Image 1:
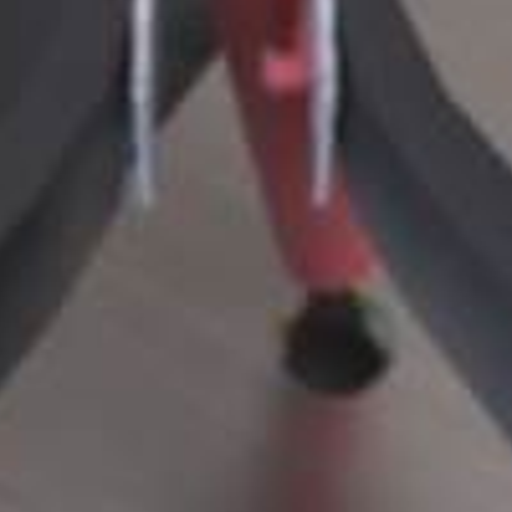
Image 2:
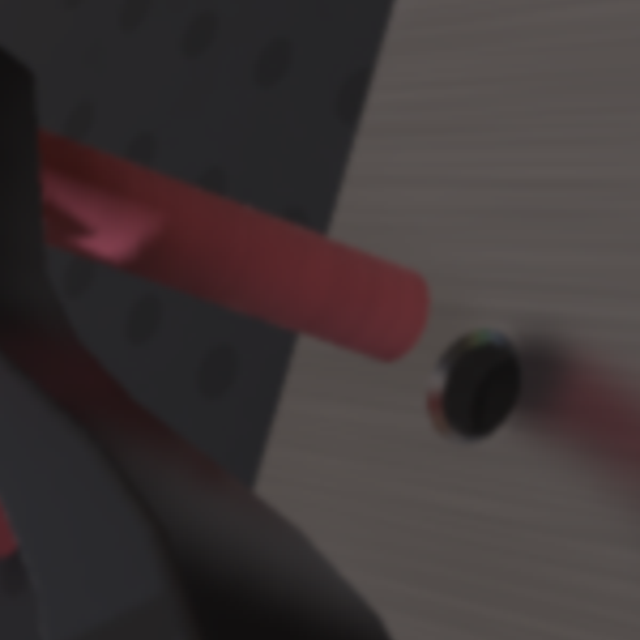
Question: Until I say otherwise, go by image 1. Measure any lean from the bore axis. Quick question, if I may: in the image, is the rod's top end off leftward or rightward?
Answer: It is off 6° leftward.
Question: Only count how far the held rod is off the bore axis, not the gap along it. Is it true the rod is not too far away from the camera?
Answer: No
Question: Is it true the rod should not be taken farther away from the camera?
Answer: Yes
